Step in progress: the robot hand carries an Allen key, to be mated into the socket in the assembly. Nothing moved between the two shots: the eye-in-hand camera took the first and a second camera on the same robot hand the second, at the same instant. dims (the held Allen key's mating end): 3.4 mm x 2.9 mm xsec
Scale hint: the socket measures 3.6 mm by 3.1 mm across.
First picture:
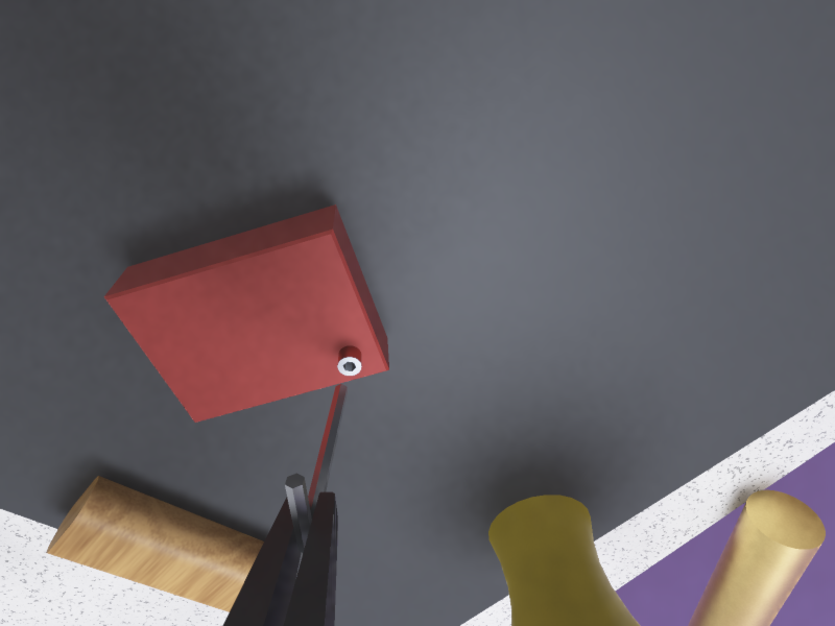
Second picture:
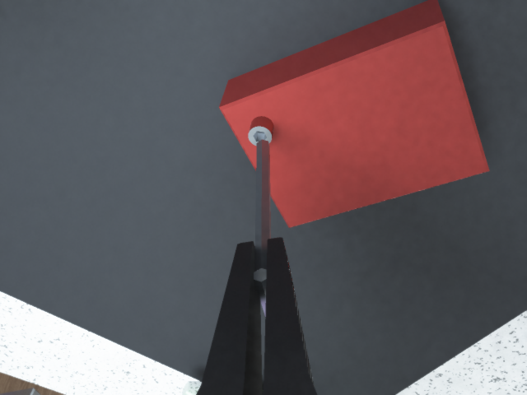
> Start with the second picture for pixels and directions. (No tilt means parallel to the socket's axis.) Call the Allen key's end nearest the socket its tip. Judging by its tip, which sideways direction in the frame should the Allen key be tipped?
Right
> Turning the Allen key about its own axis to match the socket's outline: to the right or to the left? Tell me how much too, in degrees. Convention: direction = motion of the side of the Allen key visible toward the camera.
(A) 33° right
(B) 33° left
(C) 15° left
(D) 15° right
C
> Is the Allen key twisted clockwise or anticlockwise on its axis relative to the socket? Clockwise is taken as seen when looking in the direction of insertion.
clockwise
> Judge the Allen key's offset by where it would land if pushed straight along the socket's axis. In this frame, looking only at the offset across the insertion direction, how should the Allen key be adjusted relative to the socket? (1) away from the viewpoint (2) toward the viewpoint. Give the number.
1
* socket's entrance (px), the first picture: (349, 366)
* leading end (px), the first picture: (341, 388)
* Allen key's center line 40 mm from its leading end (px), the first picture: (310, 520)
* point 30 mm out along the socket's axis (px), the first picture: (346, 453)
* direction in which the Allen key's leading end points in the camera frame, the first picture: [0.02, -0.51, 0.86]
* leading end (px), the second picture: (263, 144)
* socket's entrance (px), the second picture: (260, 136)
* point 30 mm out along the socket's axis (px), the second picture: (243, 211)
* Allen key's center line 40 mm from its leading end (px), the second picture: (263, 264)
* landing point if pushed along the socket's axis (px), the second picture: (266, 130)
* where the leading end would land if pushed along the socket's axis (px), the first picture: (342, 372)
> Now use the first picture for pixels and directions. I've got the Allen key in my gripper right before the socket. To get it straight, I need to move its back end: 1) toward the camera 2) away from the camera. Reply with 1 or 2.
2
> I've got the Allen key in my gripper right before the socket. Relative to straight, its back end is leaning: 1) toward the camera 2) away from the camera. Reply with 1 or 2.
1
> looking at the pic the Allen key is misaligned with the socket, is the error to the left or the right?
to the left
